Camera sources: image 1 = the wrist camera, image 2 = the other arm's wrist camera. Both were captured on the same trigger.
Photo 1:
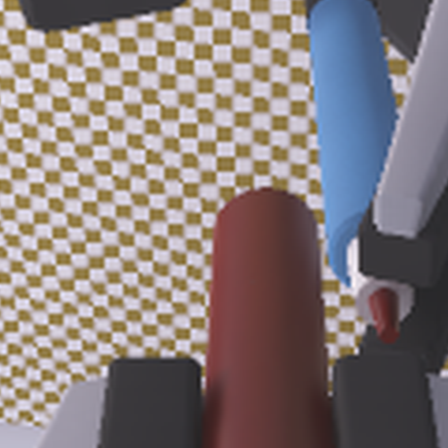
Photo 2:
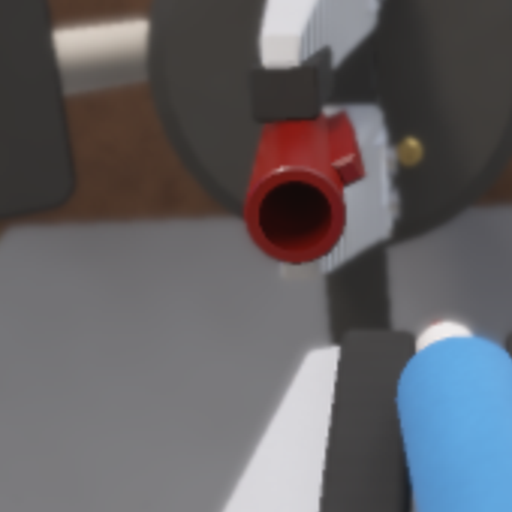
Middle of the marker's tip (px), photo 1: [388, 335]
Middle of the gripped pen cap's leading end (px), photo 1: [265, 232]
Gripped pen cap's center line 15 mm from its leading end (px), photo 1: [266, 328]
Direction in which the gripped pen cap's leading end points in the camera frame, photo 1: [0.01, -0.51, 0.86]
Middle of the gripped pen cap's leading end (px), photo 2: [295, 216]
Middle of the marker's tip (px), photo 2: [438, 330]
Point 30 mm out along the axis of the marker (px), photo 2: [410, 243]
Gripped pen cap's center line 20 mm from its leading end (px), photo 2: [297, 171]
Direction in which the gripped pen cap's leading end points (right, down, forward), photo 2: [0.13, 0.26, -0.96]
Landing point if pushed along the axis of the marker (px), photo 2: [295, 221]
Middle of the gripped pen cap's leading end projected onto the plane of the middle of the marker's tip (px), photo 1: [265, 221]

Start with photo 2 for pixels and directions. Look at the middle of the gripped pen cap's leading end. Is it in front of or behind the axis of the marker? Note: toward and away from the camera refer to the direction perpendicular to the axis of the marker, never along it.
In front

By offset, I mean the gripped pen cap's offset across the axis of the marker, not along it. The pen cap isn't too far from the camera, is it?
No, it isn't.

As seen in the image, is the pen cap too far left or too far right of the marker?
Too far left

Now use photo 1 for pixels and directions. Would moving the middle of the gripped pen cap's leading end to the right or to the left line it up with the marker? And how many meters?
Right, 0.0101 m

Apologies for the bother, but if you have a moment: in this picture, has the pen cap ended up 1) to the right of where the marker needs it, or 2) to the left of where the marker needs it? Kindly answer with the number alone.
2

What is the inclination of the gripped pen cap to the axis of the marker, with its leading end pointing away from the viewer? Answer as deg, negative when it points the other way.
0.0
